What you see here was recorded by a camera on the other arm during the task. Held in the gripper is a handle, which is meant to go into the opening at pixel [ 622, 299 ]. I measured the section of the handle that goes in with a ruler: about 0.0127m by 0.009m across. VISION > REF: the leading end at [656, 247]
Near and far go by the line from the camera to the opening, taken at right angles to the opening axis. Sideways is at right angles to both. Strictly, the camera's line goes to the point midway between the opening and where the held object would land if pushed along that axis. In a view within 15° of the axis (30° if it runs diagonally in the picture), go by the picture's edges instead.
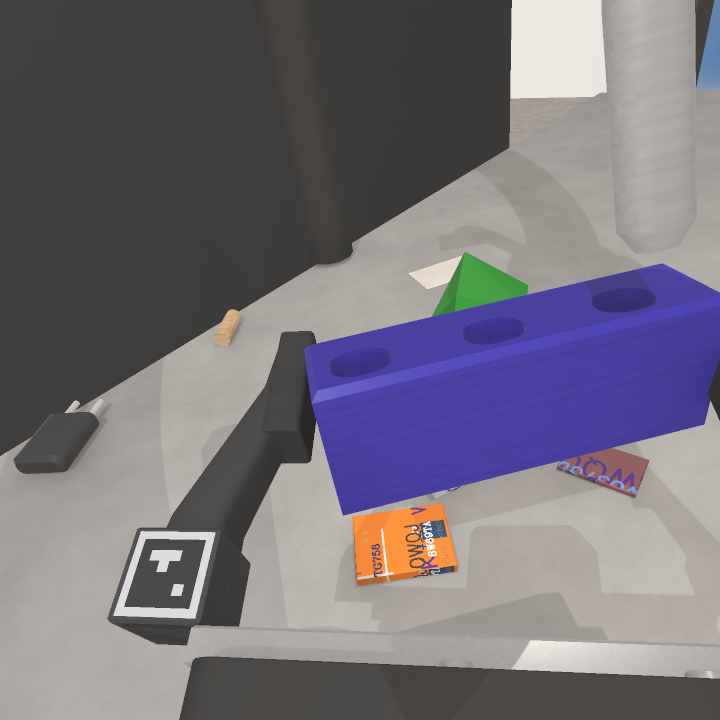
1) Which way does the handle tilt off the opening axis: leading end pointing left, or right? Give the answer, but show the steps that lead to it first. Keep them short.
Leading end at [656, 247]
30 mm back along its center line: [649, 60]
If it were straight, that would be at [685, 53]
The difference has a component of 36.1 px left
At about 7.65 px/mm, that's 36.1 / 7.65 = 4.7 mm
Its back end leans asin(4.7 / 30) = 9° that way, so its leading end points right
=> right
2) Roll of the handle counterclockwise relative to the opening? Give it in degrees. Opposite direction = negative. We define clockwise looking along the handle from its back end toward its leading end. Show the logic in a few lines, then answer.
Across its leading end, its midline runs from [634, 252] to [677, 242]
Matched to the opening, that would run from [636, 253] to [676, 241]
So it's rolled about 6° clockwise
=> -6
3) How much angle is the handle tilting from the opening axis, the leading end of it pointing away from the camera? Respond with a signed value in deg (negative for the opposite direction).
-7
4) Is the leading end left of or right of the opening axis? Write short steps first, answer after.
Leading end at [656, 247], opening at [622, 299]
Gap along the axis ≈ 19.9 mm
Pushed straight in, it lands at [642, 342]
Its miss has a component of 24.5 px right
Scale that way ≈ 5.25 px/mm
Offset = 24.5 / 5.25 = 4.7 mm
=> right
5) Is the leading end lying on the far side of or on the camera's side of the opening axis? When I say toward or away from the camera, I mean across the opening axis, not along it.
camera's side
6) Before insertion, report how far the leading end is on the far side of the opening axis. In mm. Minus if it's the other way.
-18.2
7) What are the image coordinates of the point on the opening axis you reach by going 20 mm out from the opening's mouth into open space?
[633, 213]
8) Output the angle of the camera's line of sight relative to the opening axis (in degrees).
63°
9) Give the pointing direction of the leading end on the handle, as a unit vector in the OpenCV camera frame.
[0.25, 0.90, 0.36]
